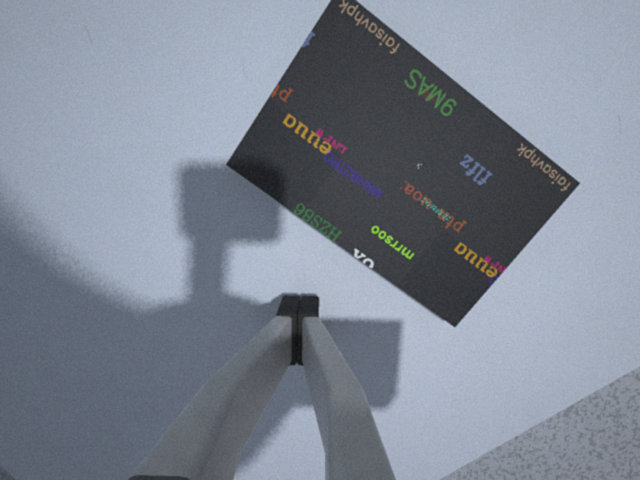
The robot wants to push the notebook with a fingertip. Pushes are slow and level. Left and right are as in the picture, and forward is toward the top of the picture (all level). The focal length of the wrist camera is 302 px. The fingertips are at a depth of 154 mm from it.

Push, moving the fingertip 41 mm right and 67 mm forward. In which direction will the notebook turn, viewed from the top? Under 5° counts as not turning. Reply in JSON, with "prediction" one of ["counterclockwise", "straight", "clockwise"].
{"prediction": "straight"}

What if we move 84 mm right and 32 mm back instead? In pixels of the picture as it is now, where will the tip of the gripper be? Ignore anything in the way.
(461, 375)
